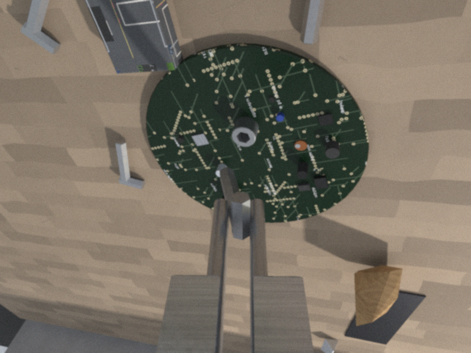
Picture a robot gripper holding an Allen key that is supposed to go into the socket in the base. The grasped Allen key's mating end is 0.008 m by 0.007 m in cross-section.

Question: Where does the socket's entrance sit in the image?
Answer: [243, 137]
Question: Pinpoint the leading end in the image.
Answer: [226, 173]
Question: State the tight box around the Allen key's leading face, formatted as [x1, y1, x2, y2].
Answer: [220, 167, 232, 178]
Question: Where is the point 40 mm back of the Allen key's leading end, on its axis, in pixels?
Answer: [240, 224]
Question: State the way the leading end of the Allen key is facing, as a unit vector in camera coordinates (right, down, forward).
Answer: [-0.17, -0.53, 0.83]
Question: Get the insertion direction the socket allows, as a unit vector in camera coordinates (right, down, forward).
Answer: [0.22, -0.70, 0.68]
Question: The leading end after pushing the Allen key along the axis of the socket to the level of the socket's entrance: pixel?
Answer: [239, 135]
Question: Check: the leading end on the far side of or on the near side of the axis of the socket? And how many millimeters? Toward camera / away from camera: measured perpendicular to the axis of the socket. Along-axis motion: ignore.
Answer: near side, 0.4 mm
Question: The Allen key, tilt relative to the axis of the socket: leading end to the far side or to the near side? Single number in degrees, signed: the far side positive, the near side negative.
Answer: 19
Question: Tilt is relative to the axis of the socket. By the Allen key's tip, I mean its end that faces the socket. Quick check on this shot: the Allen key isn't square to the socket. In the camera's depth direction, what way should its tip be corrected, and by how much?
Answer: Toward the camera, 19°
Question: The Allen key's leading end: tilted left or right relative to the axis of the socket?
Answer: left
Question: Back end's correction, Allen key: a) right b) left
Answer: b
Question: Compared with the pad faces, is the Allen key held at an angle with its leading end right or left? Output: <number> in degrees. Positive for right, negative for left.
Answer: -11
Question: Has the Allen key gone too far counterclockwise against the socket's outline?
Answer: No
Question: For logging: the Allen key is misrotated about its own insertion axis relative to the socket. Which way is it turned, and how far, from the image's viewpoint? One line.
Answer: clockwise 21 degrees
